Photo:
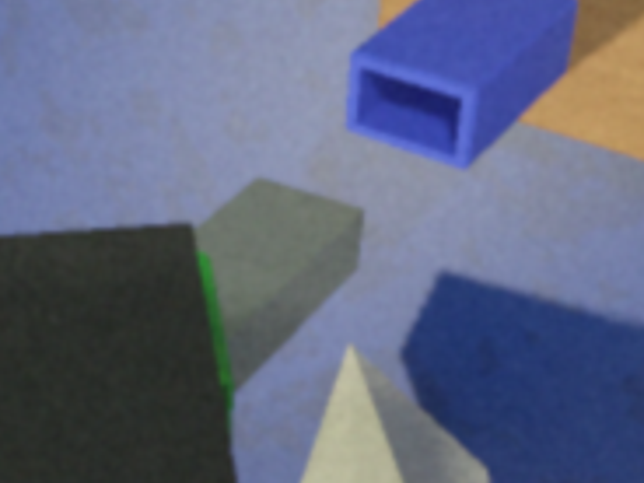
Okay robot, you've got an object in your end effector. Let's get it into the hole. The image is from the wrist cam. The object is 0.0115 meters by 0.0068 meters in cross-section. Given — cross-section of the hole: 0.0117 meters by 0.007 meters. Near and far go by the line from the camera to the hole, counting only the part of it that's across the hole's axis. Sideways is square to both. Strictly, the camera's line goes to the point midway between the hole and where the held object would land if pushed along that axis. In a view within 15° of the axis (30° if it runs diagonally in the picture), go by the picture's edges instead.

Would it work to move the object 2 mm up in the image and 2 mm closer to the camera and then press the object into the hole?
Not yet. Swing the object's rear end 6.9° farther from the camera, pivoting on its tip. Then make that move, and guide it straight in.

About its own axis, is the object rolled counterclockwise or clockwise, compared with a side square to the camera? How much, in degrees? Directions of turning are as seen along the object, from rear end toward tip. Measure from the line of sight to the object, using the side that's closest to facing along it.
counterclockwise, 35.6°
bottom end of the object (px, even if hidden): [309, 220]
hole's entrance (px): [407, 111]
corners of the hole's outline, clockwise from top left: [359, 66], [462, 98], [455, 157], [355, 124]
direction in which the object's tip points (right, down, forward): [0.57, -0.45, 0.69]
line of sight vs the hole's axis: 39.5°
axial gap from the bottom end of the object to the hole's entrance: 19 mm
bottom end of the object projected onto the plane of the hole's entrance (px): [404, 135]
